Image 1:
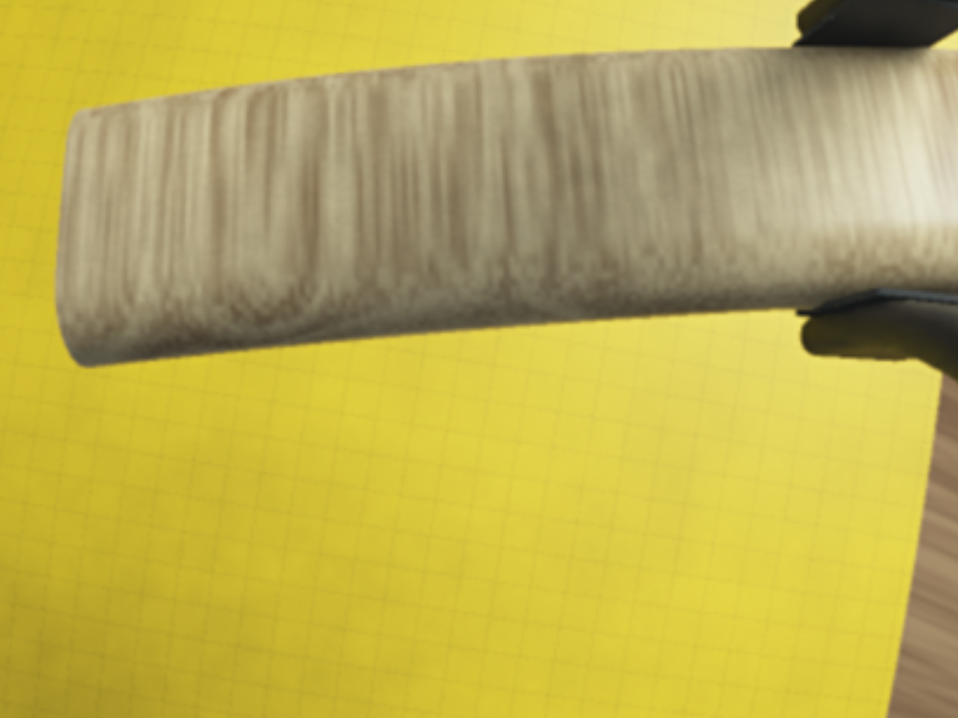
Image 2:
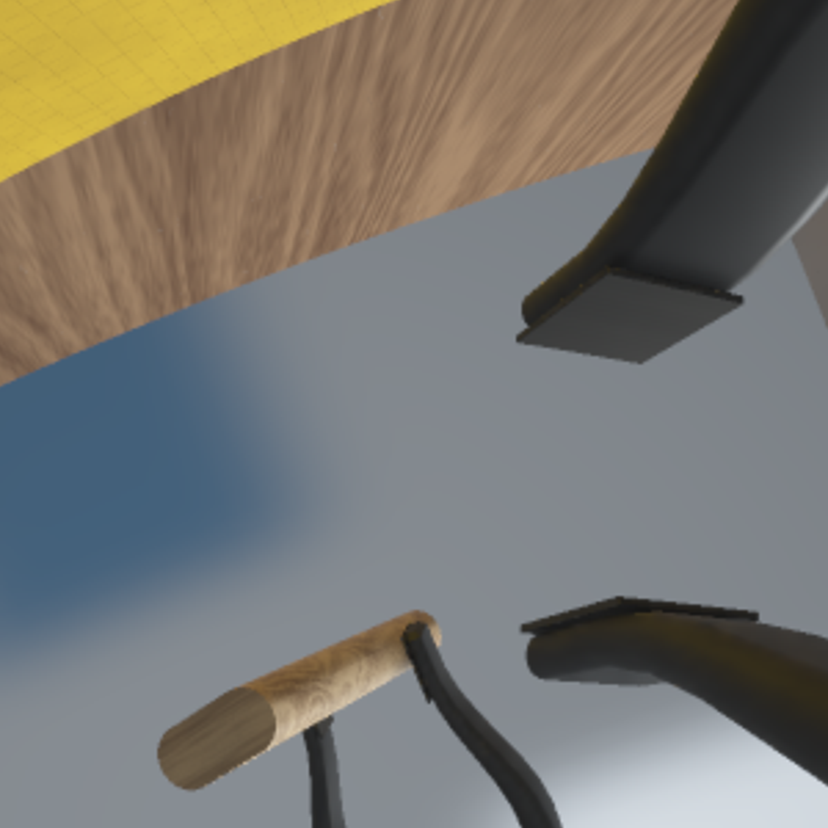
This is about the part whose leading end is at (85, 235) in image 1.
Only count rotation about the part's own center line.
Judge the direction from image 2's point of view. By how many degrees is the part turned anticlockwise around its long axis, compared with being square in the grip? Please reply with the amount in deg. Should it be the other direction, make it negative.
11.6

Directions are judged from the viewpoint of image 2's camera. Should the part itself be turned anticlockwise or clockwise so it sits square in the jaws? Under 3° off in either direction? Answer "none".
clockwise

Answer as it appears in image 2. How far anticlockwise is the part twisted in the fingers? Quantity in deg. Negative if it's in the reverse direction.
11.6

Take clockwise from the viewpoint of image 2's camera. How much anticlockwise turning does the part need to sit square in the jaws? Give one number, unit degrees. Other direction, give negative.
-11.6
